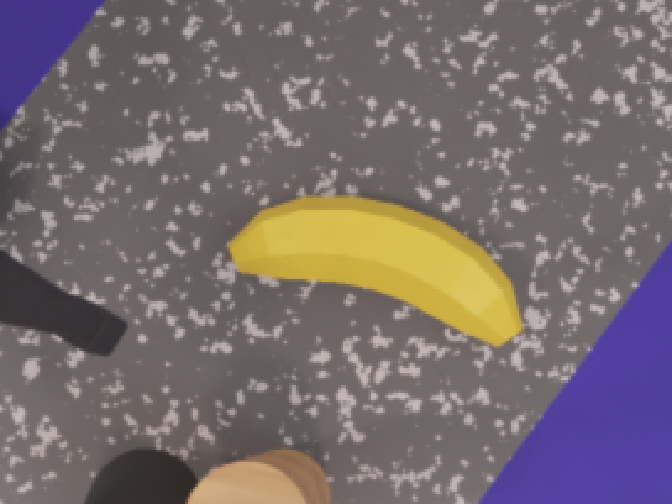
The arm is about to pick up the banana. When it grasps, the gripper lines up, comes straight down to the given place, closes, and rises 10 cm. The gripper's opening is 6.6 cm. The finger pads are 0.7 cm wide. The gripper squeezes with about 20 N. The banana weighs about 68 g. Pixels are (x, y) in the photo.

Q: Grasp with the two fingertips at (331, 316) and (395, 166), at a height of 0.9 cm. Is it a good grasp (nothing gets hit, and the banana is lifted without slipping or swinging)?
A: Yes.
